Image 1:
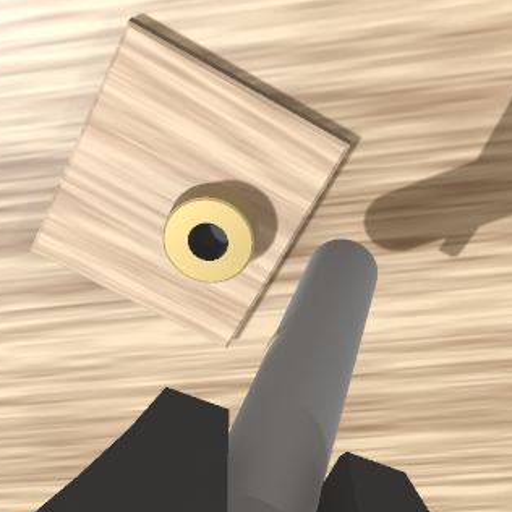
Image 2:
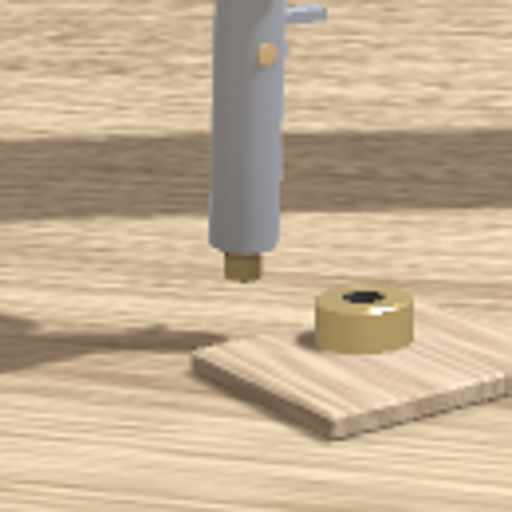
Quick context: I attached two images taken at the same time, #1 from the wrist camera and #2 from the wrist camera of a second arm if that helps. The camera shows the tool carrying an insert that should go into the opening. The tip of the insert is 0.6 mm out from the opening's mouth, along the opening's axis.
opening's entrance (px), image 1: (207, 242)
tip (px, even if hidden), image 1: (347, 259)
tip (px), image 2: (242, 275)
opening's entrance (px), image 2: (363, 297)
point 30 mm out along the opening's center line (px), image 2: (358, 103)
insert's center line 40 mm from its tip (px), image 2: (249, 32)
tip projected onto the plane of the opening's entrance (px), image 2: (242, 279)
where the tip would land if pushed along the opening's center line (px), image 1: (347, 258)
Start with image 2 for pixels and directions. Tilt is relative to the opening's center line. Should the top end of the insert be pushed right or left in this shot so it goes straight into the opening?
Left.
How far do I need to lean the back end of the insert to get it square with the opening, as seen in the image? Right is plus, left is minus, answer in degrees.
-4°
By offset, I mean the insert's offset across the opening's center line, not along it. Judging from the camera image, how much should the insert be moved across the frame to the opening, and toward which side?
18.7 mm toward the right
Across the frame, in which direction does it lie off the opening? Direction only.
left
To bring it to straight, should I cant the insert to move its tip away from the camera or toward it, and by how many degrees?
Tip toward the camera, 7°
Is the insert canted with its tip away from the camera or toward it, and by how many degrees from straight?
Tip away from the camera, 7°
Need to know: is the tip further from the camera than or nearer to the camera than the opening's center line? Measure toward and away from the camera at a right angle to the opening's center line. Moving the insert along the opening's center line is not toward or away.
further
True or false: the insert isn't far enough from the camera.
False
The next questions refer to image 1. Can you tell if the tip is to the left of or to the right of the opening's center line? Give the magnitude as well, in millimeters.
right, 22.8 mm
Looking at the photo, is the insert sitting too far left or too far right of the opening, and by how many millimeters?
Too far right, 22.8 mm
